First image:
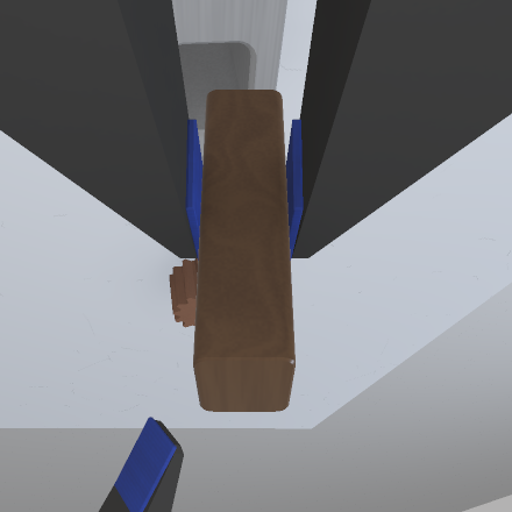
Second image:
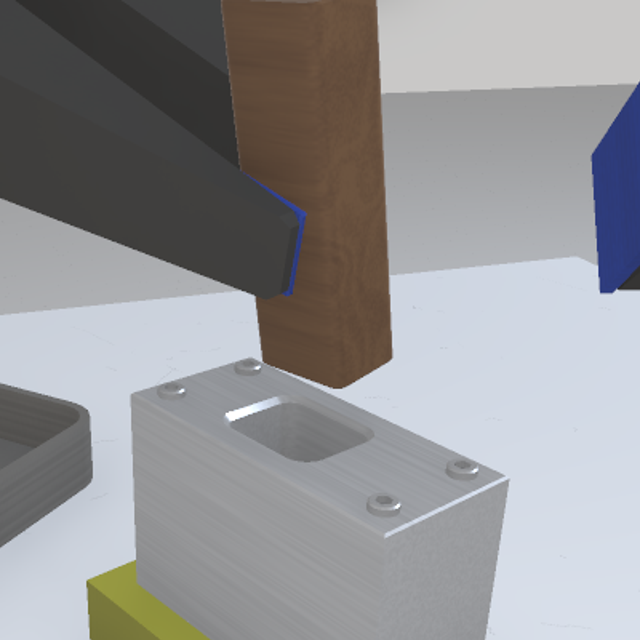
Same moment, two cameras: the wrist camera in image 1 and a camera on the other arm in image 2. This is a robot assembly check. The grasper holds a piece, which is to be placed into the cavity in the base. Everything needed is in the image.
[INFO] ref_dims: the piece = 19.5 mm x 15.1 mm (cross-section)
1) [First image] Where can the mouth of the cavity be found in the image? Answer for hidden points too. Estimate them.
(209, 93)

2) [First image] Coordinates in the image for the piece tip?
(244, 129)

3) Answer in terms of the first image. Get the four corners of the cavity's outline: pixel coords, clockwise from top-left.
(167, 48), (252, 45), (245, 130), (172, 134)

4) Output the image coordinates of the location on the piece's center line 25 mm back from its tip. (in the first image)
(244, 221)

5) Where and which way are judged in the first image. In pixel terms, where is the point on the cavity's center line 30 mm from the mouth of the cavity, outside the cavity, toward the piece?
(228, 199)

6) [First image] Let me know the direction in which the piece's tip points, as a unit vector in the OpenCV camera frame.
[0.00, -0.87, 0.49]

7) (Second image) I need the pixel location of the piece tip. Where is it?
(326, 360)

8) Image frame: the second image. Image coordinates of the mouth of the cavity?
(297, 426)

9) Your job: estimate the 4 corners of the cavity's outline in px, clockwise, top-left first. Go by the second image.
(221, 418), (292, 394), (375, 434), (304, 462)

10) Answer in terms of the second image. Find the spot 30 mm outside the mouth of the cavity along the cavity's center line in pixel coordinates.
(305, 259)

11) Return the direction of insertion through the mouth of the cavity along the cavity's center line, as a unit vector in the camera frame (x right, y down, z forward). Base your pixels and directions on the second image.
[-0.02, 0.89, 0.46]

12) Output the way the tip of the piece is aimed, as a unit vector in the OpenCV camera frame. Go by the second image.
[0.11, 0.84, 0.53]

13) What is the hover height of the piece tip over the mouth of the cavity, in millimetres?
11 mm

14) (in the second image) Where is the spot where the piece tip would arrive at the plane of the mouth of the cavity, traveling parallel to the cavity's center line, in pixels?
(323, 418)

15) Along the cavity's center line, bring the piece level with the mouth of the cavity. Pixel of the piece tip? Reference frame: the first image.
(236, 93)

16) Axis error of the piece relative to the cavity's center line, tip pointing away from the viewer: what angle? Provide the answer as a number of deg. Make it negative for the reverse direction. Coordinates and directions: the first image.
3

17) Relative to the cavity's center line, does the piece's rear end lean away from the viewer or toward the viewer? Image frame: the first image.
Toward

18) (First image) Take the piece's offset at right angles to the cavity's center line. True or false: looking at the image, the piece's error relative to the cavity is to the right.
True

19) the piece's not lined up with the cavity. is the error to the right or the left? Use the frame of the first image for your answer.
to the right

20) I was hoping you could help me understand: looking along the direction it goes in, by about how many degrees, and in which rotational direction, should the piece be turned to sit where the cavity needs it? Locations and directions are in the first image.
3° clockwise

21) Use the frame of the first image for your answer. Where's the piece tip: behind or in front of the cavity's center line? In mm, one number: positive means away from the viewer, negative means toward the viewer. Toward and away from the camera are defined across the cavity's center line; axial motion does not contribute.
1

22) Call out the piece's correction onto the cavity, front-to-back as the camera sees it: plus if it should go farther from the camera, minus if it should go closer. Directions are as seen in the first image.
-1 mm

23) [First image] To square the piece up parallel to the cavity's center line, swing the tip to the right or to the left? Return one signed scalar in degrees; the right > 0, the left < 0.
-8

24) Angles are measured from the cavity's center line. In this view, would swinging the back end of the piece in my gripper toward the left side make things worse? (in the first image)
Yes
